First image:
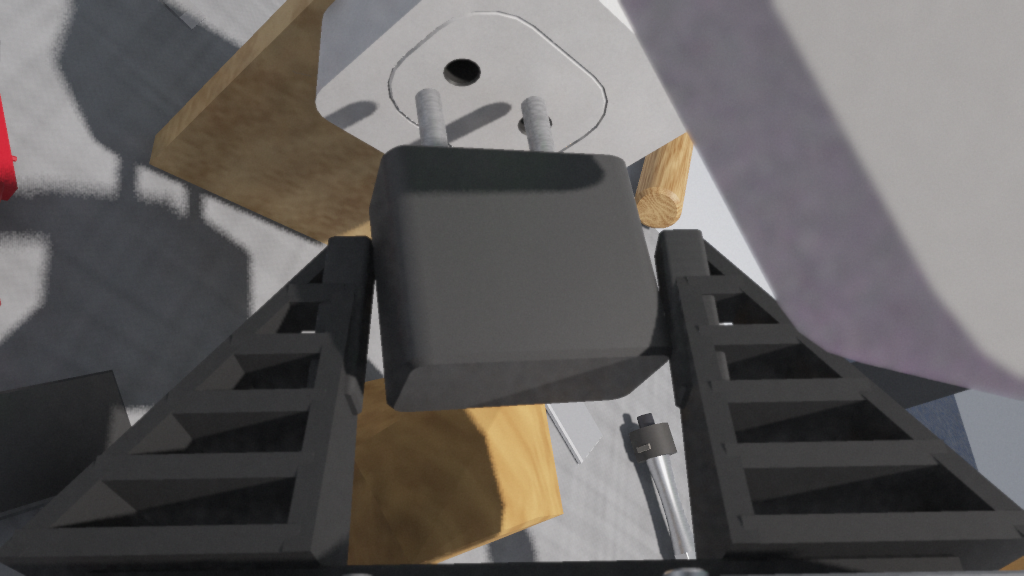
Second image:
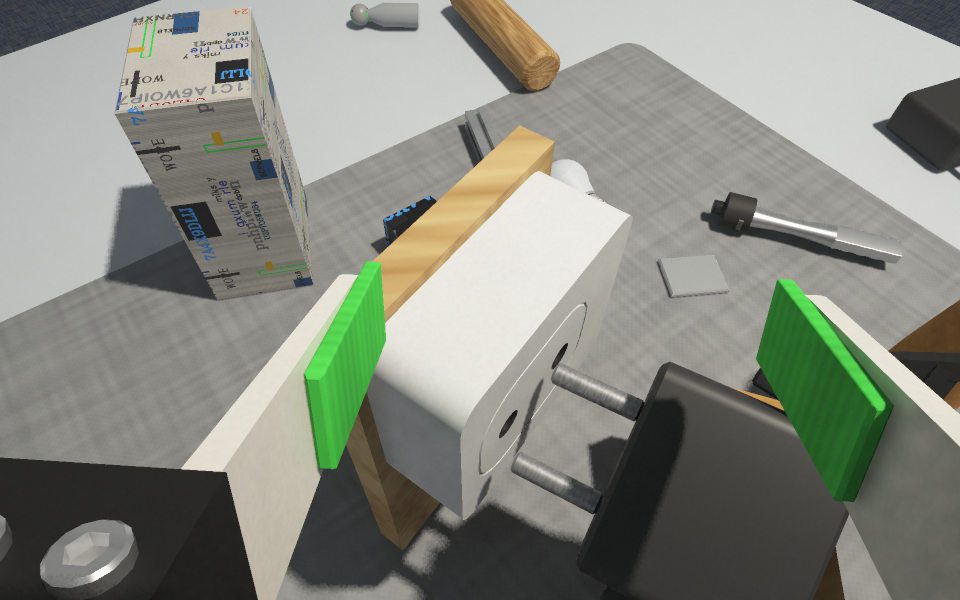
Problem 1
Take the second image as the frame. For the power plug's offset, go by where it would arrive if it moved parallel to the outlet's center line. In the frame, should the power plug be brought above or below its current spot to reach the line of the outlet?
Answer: Above
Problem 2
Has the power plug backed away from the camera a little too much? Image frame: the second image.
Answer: No
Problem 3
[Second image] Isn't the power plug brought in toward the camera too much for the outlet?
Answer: Yes
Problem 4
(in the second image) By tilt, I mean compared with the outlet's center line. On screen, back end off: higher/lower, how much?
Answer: Higher, 7°
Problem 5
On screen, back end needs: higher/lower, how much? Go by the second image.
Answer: Lower, 7°
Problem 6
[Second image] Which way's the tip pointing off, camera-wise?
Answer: Toward the camera.
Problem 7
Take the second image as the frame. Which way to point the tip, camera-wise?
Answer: Away from the camera.
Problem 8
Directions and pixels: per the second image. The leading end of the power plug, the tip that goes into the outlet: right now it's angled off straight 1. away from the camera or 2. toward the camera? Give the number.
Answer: 2
